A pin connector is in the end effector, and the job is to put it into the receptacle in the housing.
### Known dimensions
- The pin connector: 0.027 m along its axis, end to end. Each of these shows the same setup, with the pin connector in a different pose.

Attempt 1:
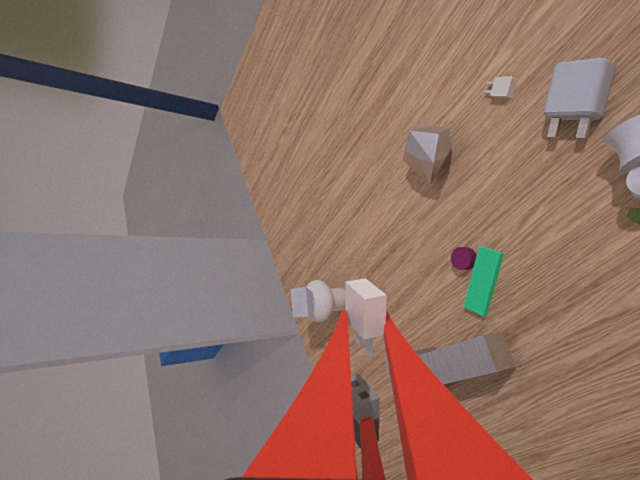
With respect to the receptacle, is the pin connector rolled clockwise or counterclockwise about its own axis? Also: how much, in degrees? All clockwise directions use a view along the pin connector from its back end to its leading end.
clockwise, 6 degrees
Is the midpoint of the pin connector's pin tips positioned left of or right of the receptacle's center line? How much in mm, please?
right, 2.3 mm
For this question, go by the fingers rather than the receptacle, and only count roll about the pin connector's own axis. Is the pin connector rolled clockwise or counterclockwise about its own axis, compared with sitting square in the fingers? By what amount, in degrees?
counterclockwise, 22 degrees
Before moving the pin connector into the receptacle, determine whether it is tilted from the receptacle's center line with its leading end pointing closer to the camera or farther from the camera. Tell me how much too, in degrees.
closer, 3 degrees
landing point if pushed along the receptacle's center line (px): (364, 393)
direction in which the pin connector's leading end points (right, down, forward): [0.01, 0.96, 0.29]

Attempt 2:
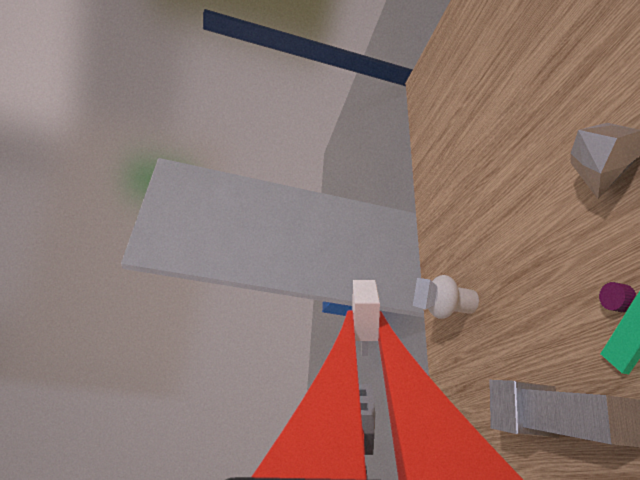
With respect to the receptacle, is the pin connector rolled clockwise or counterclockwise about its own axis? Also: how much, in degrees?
0 degrees
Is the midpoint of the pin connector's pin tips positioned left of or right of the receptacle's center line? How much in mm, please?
0.0 mm
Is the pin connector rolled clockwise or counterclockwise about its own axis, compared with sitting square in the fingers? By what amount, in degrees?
0 degrees
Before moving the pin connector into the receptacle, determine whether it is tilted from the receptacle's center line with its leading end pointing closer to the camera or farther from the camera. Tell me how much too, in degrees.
0 degrees
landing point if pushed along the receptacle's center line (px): (362, 398)
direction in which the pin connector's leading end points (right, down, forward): [0.02, 0.92, 0.39]

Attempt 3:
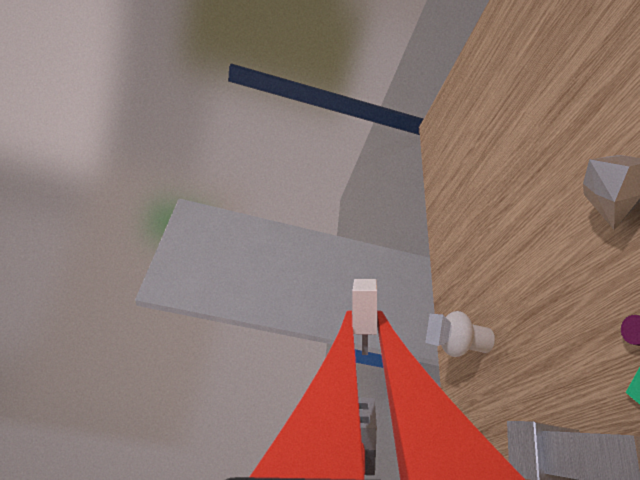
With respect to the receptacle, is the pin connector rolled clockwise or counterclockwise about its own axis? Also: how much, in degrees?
clockwise, 2 degrees
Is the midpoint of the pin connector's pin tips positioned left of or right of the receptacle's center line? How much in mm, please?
left, 0.1 mm
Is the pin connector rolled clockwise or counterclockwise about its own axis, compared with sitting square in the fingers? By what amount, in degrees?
clockwise, 5 degrees
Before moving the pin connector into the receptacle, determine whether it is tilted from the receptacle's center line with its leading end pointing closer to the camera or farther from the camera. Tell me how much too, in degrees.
closer, 8 degrees
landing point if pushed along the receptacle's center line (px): (363, 406)
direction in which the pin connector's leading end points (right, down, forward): [0.02, 0.99, 0.15]

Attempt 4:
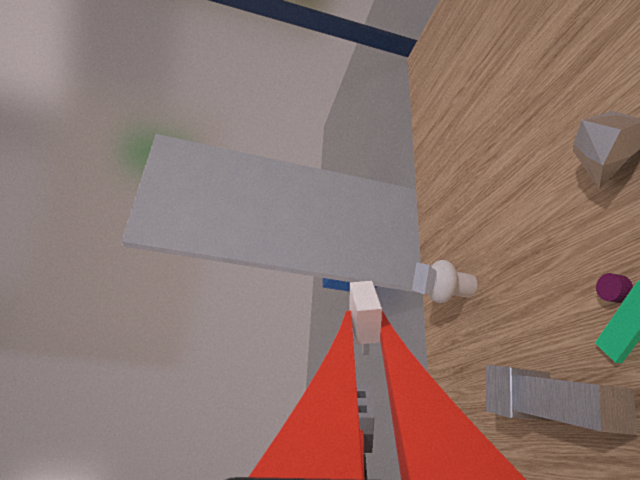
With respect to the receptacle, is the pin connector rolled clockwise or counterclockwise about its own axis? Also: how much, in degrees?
counterclockwise, 7 degrees
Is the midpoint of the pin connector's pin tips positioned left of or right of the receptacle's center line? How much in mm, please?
left, 0.2 mm
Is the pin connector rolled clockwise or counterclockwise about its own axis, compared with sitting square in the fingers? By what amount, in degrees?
counterclockwise, 7 degrees
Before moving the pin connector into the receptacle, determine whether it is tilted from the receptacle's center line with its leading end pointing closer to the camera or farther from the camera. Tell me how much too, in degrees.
farther, 4 degrees
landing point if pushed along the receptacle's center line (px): (361, 401)
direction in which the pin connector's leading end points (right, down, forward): [0.04, 0.86, 0.51]

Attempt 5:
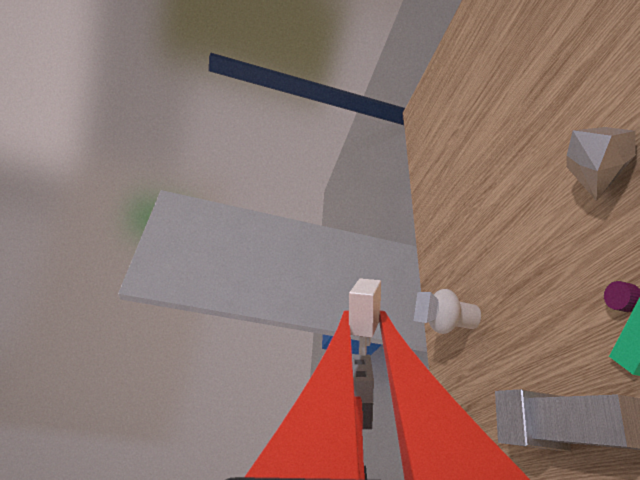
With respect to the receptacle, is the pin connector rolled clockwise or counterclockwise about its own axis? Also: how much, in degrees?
clockwise, 16 degrees
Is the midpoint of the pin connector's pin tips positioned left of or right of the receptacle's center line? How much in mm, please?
right, 1.7 mm
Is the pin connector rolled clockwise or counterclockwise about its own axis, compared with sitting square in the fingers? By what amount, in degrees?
clockwise, 16 degrees
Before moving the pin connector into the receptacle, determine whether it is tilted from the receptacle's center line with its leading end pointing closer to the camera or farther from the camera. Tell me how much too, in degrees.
closer, 5 degrees
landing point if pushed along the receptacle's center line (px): (364, 368)
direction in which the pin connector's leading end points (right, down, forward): [0.01, 0.97, 0.23]

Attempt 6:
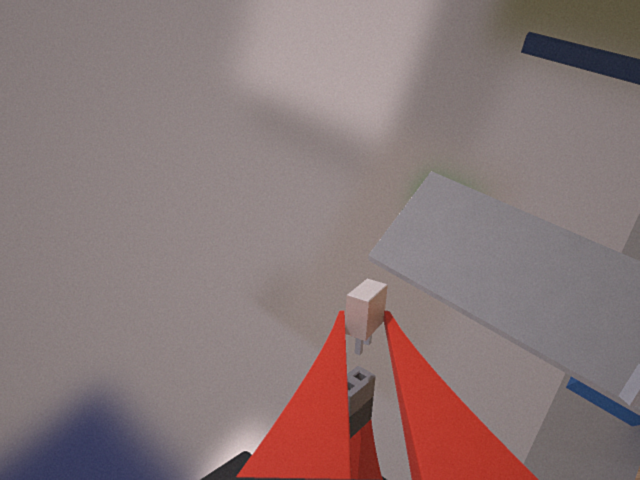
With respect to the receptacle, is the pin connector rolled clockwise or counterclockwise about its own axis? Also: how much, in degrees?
counterclockwise, 10 degrees
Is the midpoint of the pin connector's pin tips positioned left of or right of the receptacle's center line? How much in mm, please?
right, 2.5 mm
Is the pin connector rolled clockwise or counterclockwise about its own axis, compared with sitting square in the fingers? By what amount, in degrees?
clockwise, 30 degrees
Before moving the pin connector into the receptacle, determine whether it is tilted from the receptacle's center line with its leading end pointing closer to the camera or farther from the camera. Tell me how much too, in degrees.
0 degrees
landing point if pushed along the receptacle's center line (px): (360, 380)
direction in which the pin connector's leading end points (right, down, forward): [-0.03, 0.94, 0.35]

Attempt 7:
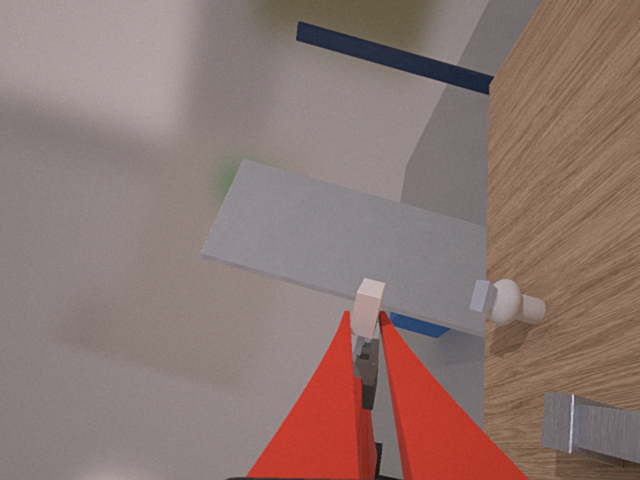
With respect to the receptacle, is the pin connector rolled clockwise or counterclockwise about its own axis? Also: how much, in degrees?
clockwise, 2 degrees
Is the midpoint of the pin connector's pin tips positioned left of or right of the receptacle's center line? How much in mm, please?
left, 2.6 mm
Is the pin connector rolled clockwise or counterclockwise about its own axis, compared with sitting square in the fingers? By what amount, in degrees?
clockwise, 13 degrees
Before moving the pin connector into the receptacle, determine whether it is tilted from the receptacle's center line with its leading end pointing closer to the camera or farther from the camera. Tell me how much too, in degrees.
closer, 7 degrees
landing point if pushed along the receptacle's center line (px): (359, 358)
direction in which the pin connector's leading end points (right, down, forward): [-0.16, 0.95, 0.26]
